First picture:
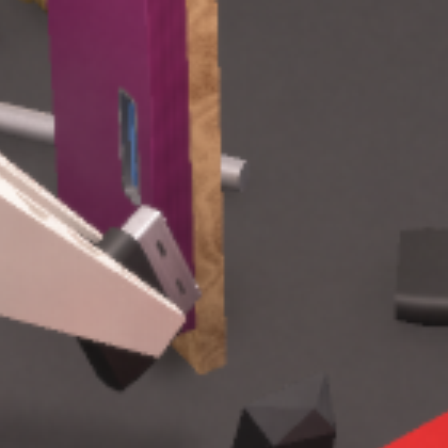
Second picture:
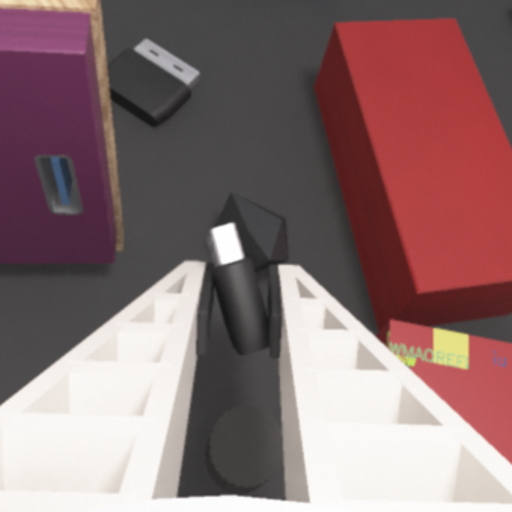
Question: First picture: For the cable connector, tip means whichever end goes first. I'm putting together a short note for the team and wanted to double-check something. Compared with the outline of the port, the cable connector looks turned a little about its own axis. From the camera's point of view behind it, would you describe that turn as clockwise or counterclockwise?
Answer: Counterclockwise

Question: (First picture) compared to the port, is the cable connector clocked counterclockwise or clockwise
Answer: counterclockwise

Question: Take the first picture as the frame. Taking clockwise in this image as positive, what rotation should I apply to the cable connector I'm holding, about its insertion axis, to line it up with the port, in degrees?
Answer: +5°

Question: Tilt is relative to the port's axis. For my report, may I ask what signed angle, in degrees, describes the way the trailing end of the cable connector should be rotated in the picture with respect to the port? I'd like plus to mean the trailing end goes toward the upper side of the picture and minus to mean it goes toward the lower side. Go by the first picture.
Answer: +25°

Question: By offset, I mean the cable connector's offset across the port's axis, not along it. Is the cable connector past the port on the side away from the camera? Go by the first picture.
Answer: No

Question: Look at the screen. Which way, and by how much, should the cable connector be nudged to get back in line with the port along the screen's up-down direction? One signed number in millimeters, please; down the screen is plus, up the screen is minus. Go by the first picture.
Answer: -23.1 mm

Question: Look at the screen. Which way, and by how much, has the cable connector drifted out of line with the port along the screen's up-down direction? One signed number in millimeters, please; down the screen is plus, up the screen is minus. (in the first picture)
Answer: +23.1 mm
